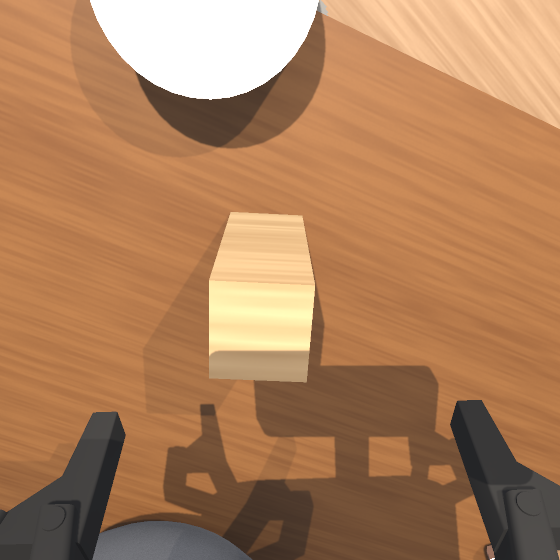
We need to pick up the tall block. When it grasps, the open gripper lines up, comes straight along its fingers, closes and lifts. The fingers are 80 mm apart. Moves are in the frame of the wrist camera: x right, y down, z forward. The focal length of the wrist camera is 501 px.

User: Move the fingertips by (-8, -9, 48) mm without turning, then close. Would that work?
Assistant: No

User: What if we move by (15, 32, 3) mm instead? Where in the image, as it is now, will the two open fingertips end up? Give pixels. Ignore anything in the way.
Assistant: (184, 548) and (508, 538)

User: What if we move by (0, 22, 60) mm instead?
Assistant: (174, 438) and (395, 431)
